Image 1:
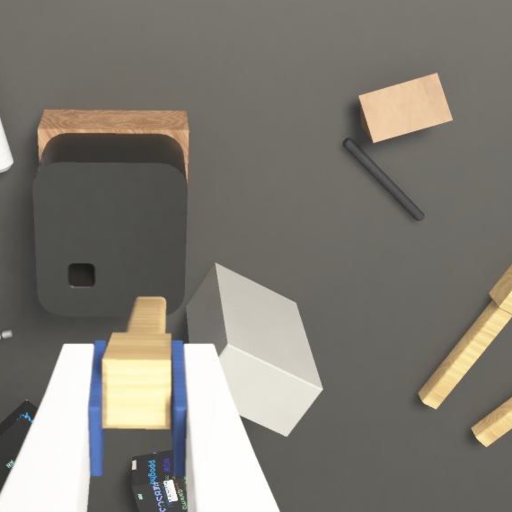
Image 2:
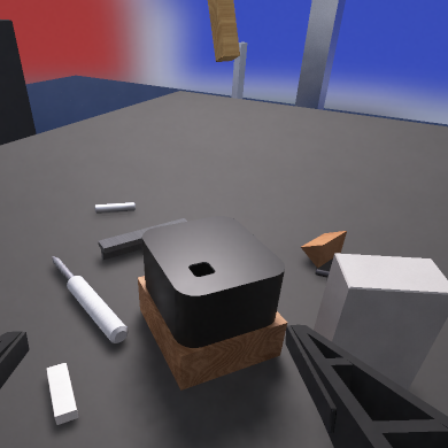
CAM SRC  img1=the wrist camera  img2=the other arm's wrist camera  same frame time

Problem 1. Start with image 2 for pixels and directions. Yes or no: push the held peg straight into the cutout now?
No. Tilt the held peg's tail end 12° right and 19° to the near side, pivoting on its tip. Move the held peg 6.9 mm left and 43.0 mm to the near side. Then guide it straight in.
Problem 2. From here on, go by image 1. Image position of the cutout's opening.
(81, 275)
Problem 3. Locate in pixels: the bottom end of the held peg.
(150, 312)
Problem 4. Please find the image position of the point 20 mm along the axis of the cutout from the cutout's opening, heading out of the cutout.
(77, 302)
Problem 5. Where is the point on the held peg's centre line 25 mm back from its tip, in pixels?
(147, 329)
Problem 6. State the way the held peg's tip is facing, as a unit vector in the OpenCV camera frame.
[0.03, 0.00, 1.00]
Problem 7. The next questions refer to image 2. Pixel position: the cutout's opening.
(201, 269)
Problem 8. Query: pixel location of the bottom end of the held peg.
(227, 58)
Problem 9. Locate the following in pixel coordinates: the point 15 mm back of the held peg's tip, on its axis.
(222, 20)
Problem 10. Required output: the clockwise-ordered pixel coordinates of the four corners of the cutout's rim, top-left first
(187, 265), (206, 261), (215, 272), (196, 277)
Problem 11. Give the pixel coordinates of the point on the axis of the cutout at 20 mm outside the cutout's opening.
(203, 232)
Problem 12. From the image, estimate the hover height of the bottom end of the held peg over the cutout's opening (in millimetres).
83.3
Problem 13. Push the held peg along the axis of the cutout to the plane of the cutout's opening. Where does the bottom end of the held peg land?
(217, 226)
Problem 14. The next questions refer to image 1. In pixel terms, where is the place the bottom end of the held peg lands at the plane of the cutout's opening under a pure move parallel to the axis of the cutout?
(149, 193)
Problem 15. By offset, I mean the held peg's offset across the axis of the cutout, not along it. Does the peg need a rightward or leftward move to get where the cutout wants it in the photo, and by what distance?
Leftward, 23.2 mm
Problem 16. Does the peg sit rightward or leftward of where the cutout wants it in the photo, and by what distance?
Rightward, 23.2 mm
